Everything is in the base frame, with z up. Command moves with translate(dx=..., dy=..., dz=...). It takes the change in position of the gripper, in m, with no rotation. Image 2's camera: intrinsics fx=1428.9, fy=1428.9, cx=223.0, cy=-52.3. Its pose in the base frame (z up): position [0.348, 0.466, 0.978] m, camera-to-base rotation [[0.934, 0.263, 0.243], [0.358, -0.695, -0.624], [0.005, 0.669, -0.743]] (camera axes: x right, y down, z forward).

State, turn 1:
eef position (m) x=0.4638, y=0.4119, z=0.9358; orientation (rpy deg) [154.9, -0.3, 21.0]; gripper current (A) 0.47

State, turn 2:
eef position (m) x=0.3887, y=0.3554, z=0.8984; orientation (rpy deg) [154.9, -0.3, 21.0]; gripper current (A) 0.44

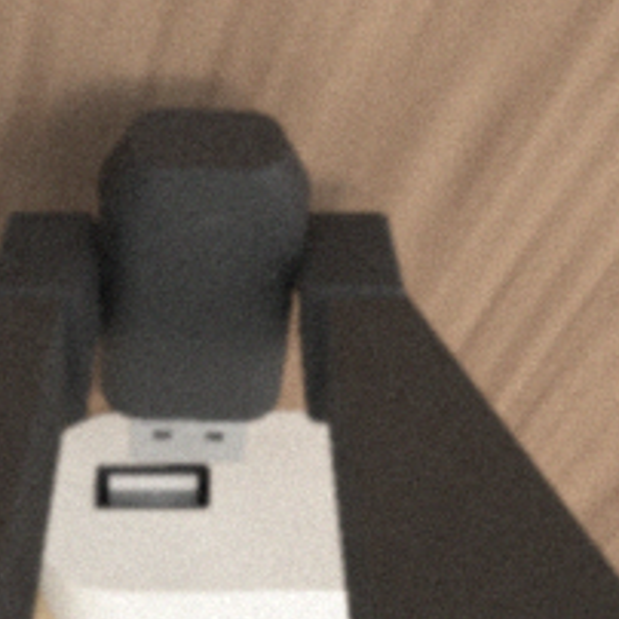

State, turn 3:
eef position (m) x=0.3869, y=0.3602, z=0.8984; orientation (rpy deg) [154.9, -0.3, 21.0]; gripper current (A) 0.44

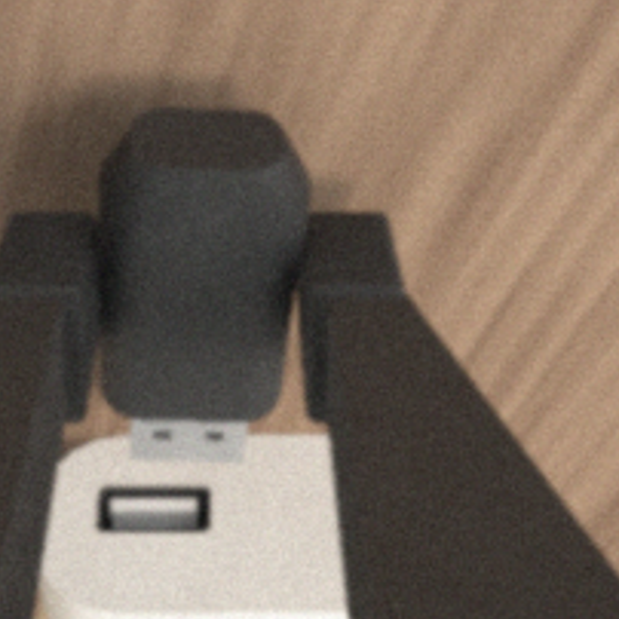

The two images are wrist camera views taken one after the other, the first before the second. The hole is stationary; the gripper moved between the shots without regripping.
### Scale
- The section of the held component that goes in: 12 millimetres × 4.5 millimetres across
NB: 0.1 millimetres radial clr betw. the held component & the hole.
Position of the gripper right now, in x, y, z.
x=0.3869, y=0.3602, z=0.8984
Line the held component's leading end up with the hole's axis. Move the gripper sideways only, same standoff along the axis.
translate(dx=-0.0037, dy=-0.0014, dz=0.0005)
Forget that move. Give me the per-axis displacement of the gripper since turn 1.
x=-0.0769, y=-0.0517, z=-0.0374
